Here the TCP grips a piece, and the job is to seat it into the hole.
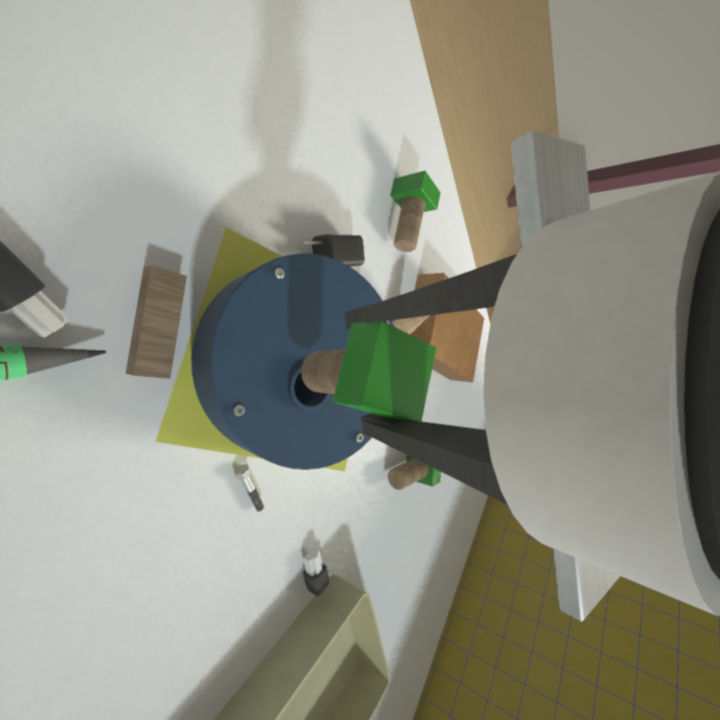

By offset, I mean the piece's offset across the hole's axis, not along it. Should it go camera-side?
No.

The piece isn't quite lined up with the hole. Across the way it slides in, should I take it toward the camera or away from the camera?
away

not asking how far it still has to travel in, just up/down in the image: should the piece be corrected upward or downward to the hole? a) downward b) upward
a

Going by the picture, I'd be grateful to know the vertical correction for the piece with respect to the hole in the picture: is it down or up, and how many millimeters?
Down, 8.7 mm
